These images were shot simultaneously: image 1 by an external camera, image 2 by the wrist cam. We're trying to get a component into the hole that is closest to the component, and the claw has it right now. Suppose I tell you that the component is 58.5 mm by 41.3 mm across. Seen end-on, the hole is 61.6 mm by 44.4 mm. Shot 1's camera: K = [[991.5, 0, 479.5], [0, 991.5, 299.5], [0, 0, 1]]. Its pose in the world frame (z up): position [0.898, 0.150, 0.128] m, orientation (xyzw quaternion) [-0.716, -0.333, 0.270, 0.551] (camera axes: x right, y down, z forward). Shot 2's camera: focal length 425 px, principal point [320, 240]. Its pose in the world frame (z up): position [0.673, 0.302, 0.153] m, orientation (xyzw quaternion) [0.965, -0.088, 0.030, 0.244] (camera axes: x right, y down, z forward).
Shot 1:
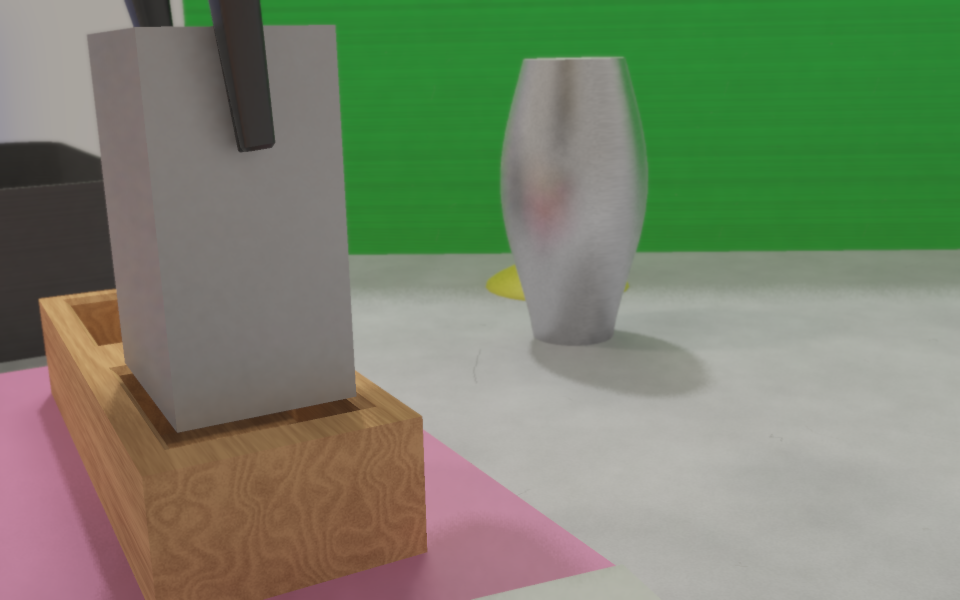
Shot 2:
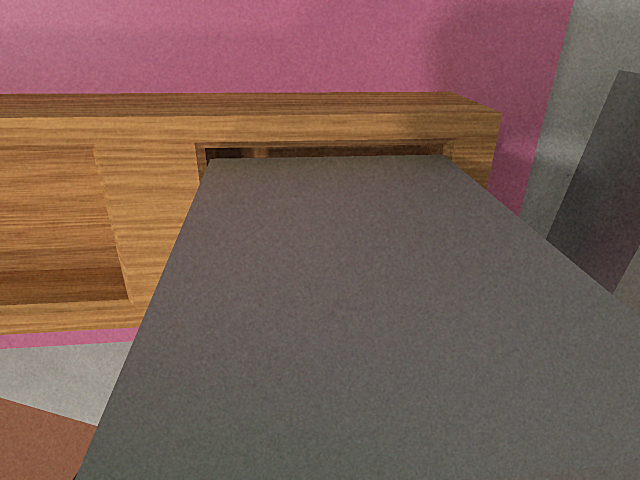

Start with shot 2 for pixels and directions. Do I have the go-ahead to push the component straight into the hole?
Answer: Yes. It's lined up and straight, so guide it straight in.
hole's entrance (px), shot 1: [234, 385]
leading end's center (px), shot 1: [233, 378]
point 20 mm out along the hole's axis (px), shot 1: [227, 308]
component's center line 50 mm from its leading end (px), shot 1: [215, 177]
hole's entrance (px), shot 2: [326, 227]
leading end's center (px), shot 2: [328, 230]
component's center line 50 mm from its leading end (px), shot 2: [362, 363]
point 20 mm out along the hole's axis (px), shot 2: [336, 264]
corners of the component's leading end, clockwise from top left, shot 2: [210, 158], [443, 154], [423, 288], [226, 297]
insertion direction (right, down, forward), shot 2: [-0.10, -0.47, 0.88]
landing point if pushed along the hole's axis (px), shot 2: [327, 227]
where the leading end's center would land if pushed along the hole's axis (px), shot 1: [234, 386]
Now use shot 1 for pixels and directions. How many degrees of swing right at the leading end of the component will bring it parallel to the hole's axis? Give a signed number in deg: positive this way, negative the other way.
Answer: 0
